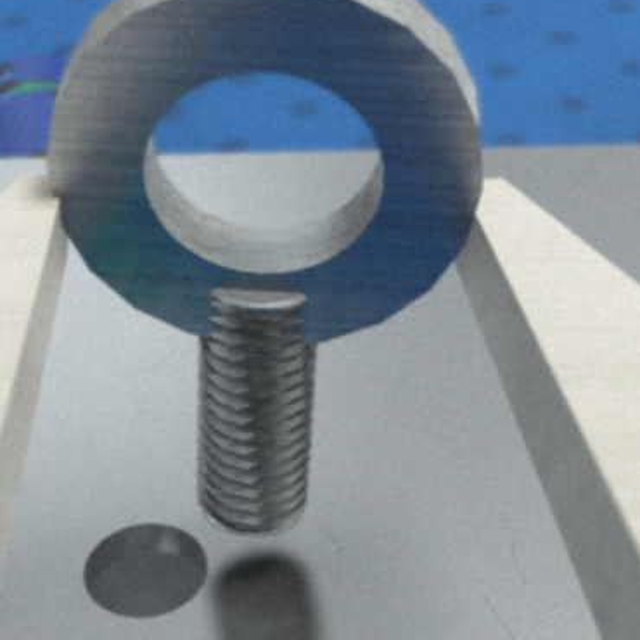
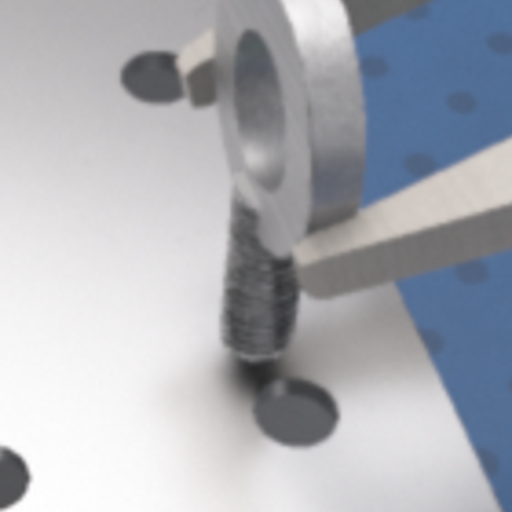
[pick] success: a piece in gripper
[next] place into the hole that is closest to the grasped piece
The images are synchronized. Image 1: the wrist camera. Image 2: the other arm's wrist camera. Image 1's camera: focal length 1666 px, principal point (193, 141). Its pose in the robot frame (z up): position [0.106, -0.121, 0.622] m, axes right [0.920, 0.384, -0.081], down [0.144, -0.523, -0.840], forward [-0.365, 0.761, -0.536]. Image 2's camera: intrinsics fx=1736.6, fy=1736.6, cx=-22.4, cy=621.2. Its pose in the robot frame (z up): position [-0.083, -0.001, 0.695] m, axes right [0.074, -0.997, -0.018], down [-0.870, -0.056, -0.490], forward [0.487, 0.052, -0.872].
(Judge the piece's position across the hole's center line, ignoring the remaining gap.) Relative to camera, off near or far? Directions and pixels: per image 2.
Far

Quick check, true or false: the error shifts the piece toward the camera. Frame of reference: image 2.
False

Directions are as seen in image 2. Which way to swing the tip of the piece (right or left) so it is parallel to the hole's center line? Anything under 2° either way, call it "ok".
Left

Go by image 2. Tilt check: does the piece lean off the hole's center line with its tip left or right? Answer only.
Right

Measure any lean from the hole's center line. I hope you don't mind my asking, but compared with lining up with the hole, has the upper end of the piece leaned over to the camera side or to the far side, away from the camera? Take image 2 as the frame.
Far side

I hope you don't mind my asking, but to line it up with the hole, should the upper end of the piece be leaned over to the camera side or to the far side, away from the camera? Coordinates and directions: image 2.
Camera side

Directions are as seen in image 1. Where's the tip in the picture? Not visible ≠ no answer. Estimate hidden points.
(252, 501)

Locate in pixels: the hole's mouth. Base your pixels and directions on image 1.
(145, 569)

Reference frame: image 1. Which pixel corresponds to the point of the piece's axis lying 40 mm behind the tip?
(266, 115)

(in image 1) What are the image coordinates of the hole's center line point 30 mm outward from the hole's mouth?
(109, 304)

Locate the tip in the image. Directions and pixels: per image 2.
(255, 333)

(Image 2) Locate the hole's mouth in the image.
(296, 412)

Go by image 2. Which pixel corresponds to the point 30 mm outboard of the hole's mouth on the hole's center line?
(333, 257)

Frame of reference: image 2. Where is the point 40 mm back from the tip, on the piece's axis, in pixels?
(288, 81)

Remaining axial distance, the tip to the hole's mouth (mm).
5.4 mm

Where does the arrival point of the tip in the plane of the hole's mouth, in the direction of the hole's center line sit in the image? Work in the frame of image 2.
(250, 359)

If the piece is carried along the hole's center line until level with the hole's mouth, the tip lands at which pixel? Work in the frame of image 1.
(255, 544)

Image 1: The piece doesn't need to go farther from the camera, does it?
No, it doesn't.

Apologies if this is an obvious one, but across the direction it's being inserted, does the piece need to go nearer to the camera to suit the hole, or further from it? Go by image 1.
nearer
